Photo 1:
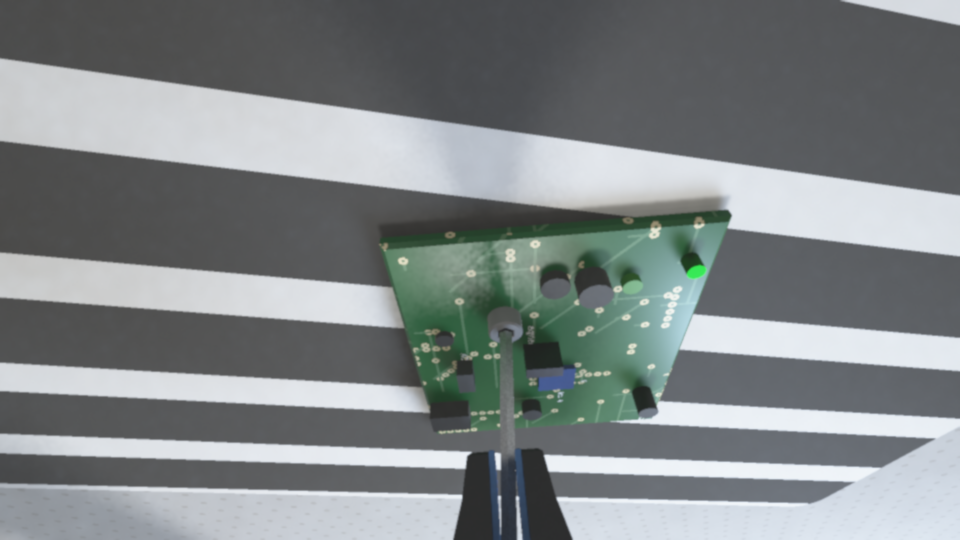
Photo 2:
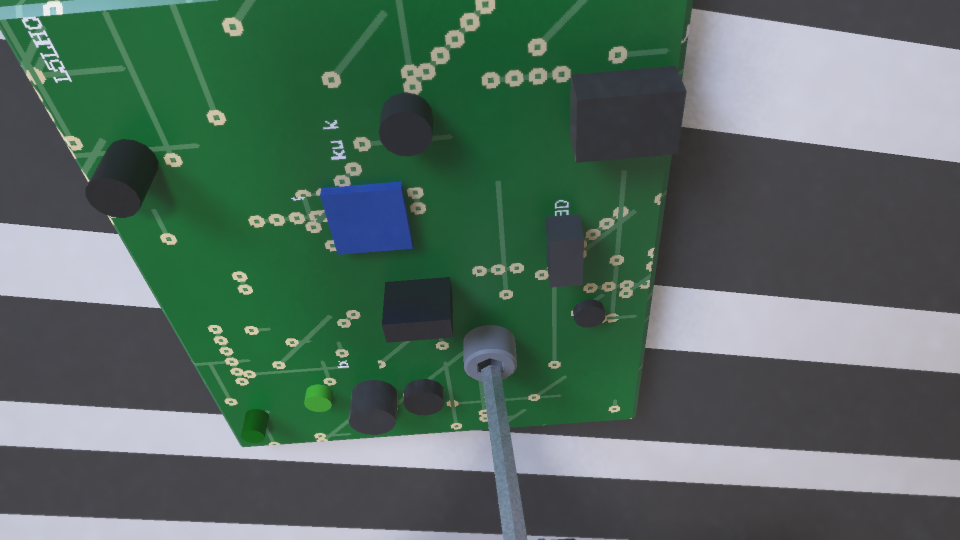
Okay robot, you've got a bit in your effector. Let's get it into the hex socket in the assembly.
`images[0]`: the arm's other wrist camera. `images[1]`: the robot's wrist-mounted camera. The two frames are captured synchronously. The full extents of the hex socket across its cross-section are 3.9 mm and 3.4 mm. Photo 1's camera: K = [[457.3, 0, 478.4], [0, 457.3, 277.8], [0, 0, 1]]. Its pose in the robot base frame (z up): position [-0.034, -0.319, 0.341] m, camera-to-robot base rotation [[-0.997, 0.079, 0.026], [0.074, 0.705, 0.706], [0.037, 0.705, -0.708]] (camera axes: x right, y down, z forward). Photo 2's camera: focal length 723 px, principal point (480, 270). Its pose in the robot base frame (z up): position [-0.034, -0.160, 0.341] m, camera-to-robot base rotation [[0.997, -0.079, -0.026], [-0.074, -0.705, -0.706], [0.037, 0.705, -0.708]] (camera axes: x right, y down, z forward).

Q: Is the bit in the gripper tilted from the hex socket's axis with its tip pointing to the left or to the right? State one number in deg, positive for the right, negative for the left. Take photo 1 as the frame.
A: 4
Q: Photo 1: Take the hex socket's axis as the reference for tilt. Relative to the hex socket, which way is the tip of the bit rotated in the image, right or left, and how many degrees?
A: Right, 4 degrees
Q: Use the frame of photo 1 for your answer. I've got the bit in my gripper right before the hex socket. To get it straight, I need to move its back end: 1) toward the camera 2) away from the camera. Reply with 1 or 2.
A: 1
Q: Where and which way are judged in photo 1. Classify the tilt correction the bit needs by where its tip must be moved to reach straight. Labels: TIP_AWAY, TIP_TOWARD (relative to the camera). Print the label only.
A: TIP_AWAY
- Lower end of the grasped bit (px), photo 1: (505, 333)
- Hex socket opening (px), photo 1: (505, 334)
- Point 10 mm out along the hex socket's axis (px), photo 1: (509, 373)
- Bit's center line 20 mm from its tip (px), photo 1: (507, 423)
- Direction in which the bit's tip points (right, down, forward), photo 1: [0.02, -0.76, 0.65]
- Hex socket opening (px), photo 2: (490, 367)
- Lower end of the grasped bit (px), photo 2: (490, 371)
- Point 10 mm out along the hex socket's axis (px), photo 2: (494, 429)
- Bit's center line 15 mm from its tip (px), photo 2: (504, 462)
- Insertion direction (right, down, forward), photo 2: [-0.04, -0.71, 0.71]
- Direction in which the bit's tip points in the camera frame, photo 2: [-0.10, -0.65, 0.76]
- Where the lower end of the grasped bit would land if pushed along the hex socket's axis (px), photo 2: (490, 369)
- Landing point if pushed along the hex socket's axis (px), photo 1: (505, 332)
